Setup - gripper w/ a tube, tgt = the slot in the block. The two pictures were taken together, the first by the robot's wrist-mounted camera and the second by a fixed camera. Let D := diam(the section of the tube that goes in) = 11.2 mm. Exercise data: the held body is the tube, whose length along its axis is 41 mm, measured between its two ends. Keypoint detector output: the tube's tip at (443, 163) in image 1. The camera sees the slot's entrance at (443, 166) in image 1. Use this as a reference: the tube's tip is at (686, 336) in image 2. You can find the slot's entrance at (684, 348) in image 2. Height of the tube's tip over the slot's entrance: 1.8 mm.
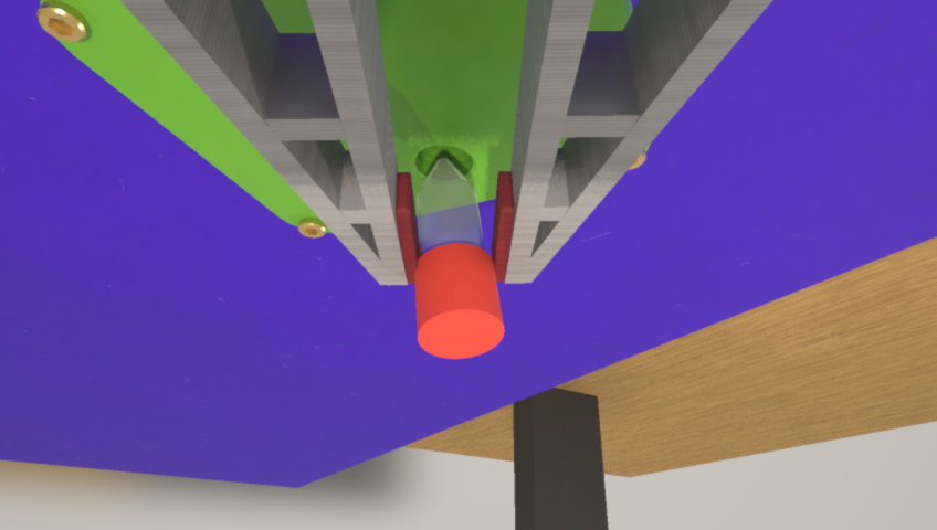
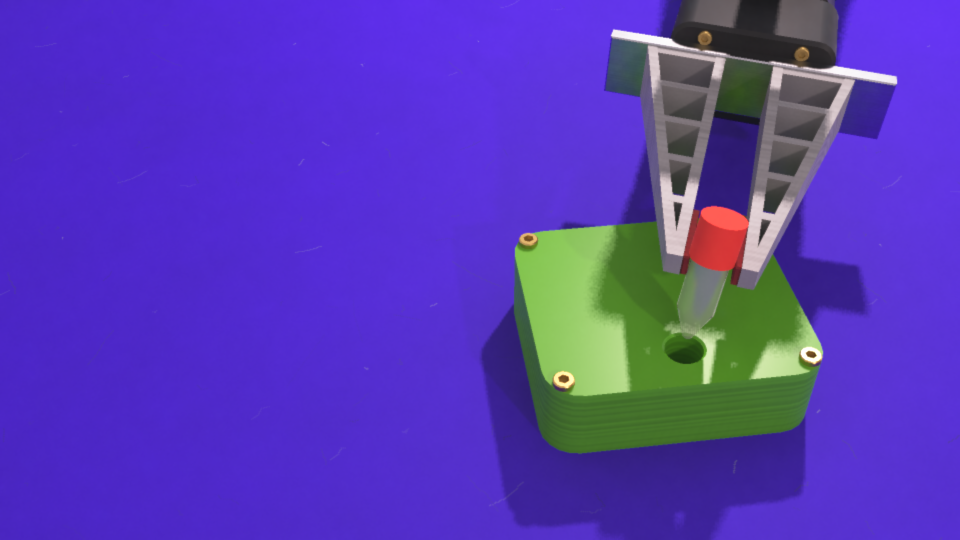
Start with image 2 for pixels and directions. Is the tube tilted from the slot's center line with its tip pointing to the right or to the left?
Left

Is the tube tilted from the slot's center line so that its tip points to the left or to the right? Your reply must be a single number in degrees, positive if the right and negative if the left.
-6

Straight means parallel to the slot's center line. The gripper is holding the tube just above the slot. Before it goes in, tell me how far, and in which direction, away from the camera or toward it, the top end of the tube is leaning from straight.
12 degrees, away from the camera

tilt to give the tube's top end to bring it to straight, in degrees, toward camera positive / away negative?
+12°

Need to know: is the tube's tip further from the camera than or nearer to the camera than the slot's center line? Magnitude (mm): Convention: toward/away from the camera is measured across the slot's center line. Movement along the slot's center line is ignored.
Further, 3.2 mm
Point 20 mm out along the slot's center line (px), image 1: (439, 251)
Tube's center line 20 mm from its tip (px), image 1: (450, 237)
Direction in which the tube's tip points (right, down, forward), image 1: [-0.10, -0.76, 0.64]
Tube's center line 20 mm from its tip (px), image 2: (704, 280)
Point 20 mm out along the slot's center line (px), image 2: (693, 299)
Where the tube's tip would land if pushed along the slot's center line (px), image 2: (686, 340)
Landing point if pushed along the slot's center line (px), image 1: (443, 156)
